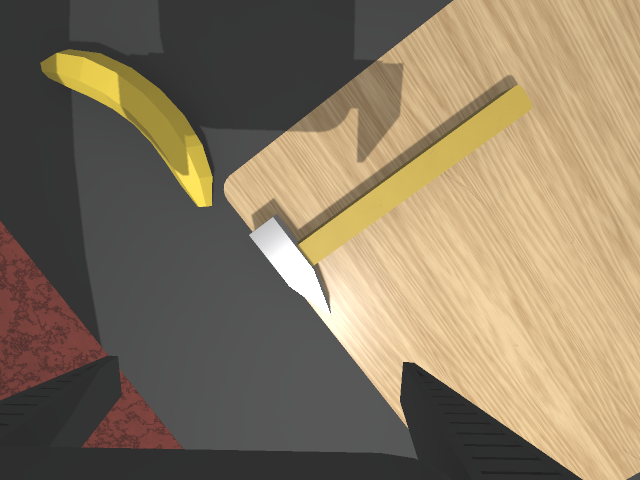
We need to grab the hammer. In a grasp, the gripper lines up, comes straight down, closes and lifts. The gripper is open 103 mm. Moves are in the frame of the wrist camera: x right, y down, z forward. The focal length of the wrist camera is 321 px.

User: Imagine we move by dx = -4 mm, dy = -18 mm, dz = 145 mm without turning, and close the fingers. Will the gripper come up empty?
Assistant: No

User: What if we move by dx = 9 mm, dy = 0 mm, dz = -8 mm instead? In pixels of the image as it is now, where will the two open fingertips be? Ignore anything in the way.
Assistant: (133, 385) and (434, 391)

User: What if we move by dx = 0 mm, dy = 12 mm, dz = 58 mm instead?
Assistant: (186, 351) and (374, 356)
